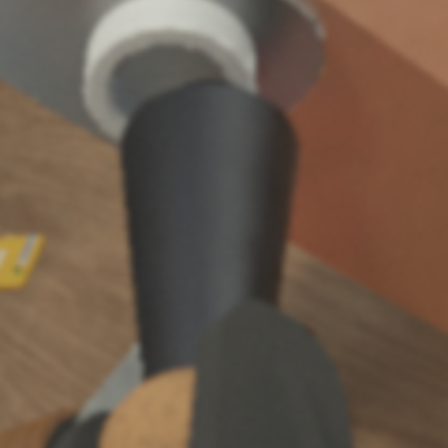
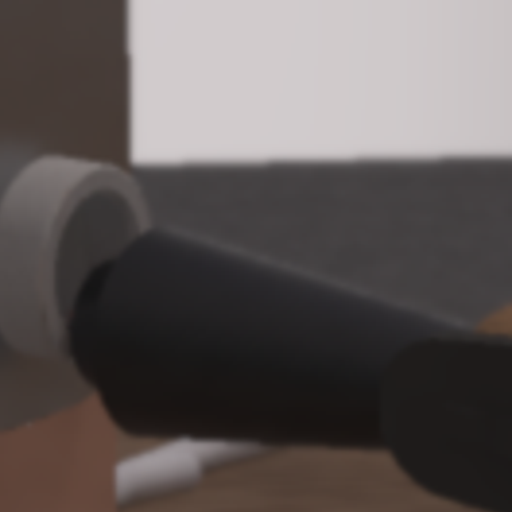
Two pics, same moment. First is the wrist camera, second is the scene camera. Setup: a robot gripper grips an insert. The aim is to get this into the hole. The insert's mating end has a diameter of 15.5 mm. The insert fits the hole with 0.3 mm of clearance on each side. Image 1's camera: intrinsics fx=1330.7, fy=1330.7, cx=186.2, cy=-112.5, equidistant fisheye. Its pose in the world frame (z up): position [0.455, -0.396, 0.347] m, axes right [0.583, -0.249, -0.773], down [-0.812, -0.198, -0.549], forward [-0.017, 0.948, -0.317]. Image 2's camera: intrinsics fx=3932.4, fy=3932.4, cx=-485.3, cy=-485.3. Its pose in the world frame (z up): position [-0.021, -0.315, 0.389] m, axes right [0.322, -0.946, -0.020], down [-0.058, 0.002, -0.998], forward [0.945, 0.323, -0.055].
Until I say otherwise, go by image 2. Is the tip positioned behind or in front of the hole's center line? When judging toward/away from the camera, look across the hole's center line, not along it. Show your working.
Image 2: tip at [106, 323], hole at [98, 265]
Image 1: tip at [209, 120], hole at [169, 94]
Let g be the gap along the axis, d the offset away from image 2's camera, and s the offset downward in image 2
s ≈ 6.4 mm
In image 2 it looks 2.0 mm out along the axis: 0.84 g + 0.55 d = 2.0
In image 1 it looks 3.4 mm out along the axis: 0.64 g - 0.44 d + 0.63 s = 3.4
Solving: g = 0.7 mm, d = 2.5 mm
=> Behind
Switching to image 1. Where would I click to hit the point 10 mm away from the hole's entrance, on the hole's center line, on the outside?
[168, 143]
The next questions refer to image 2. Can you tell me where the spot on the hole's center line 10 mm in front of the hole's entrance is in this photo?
[171, 278]
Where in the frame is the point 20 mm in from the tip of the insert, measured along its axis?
[253, 351]
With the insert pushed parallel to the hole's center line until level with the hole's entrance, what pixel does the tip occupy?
[101, 322]
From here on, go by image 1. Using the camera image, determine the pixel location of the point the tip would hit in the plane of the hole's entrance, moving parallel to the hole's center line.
[209, 116]
